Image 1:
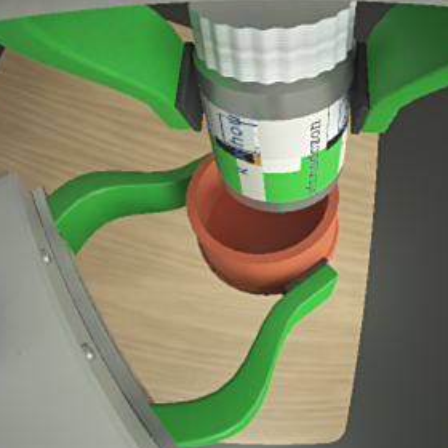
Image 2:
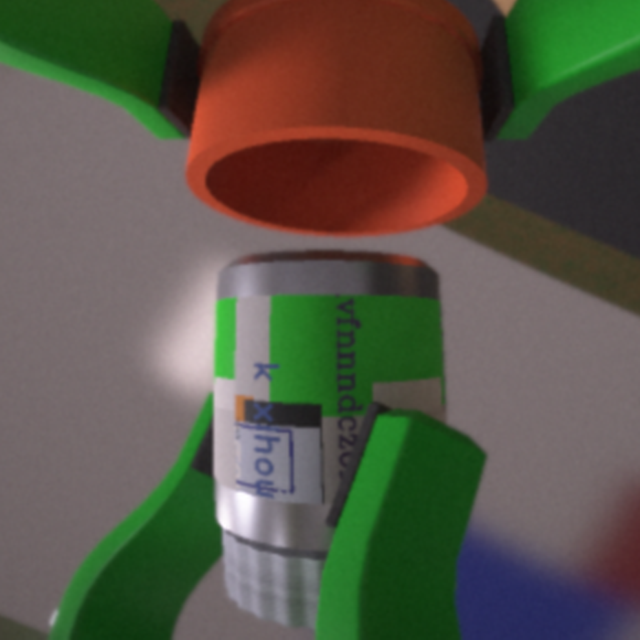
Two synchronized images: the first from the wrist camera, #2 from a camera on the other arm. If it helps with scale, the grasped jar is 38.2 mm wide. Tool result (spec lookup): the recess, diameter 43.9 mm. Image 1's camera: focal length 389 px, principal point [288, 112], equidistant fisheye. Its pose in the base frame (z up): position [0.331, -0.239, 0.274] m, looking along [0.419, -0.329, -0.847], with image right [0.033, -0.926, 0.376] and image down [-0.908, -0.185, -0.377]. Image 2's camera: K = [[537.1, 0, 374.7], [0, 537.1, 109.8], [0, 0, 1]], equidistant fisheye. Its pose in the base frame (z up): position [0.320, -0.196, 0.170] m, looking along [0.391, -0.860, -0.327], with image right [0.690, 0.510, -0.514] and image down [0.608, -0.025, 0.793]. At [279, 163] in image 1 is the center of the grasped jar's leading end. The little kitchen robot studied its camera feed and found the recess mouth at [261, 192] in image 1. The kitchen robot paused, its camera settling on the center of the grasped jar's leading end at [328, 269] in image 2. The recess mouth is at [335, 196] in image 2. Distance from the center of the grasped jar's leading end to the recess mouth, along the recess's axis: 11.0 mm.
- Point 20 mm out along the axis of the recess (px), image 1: [254, 154]
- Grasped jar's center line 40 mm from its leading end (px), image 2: [332, 496]
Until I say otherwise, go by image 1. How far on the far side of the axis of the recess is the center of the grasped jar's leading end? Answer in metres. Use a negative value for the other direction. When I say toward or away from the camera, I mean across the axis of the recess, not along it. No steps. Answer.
0.0026
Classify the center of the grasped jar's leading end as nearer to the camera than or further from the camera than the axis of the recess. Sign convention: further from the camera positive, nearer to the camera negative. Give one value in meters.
0.0026
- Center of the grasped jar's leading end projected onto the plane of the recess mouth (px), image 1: [281, 183]
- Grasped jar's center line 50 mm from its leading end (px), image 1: [272, 17]
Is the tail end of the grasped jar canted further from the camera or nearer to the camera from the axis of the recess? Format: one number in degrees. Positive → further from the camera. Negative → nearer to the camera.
3
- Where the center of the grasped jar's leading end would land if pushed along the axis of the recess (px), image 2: [330, 210]
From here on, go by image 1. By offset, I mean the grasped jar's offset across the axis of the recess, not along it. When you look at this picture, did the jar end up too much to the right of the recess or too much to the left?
right
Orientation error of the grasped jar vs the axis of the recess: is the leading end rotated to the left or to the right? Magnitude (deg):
Left, 2°
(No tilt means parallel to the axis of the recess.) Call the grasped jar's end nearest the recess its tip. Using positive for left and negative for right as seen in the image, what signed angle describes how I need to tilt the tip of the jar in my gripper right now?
-2°
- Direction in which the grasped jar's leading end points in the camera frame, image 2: [-0.03, -0.90, 0.45]
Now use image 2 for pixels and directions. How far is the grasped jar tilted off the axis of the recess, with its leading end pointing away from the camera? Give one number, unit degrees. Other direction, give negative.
-3
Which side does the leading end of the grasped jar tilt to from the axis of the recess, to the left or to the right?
Left
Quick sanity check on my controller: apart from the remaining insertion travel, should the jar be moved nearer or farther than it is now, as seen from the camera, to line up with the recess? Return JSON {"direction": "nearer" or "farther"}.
{"direction": "nearer"}
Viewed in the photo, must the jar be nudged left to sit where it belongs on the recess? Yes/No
No
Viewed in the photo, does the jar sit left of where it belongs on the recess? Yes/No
Yes
